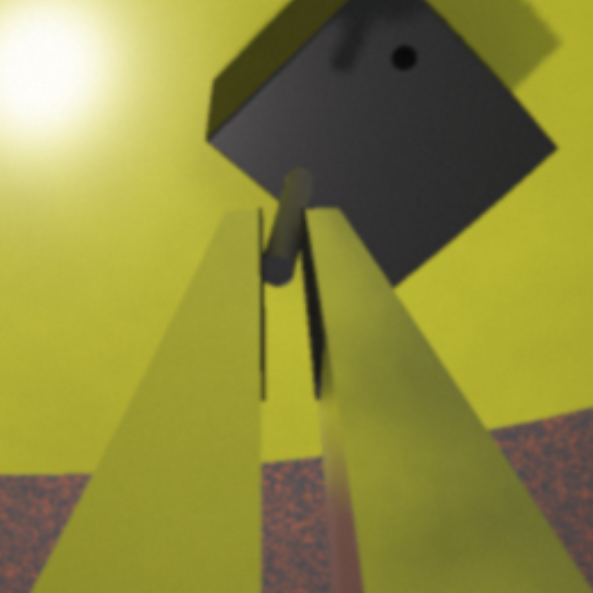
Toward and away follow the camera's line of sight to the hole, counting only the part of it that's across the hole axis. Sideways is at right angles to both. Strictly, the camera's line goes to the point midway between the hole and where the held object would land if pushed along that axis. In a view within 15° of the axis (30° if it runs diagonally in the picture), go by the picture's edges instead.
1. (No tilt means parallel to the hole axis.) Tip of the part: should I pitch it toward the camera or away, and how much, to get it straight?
Toward, 10°
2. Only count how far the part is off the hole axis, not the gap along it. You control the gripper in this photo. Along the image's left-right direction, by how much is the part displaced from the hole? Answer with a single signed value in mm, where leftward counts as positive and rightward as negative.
+28.9 mm
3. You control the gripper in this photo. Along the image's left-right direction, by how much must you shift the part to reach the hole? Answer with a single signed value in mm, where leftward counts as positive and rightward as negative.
-28.9 mm
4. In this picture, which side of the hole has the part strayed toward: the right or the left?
It has strayed toward the left.
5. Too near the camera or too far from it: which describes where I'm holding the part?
Too far from it.
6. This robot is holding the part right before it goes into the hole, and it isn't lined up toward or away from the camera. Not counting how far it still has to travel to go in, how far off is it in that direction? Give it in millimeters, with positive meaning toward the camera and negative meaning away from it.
-3.8 mm
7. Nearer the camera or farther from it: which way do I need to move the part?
Nearer the camera.
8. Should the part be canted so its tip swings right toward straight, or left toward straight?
Left
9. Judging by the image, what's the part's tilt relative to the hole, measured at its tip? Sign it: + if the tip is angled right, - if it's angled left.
5°
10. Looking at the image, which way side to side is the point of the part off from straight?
Right
